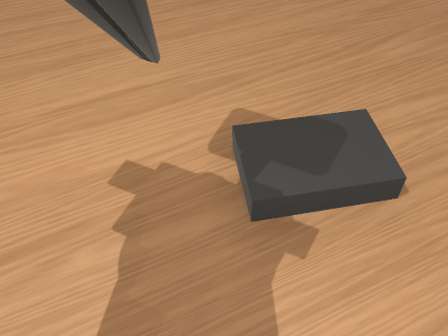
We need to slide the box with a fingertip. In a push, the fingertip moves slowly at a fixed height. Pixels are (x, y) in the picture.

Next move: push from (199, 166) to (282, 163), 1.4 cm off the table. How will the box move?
It slides along with almost no turn.
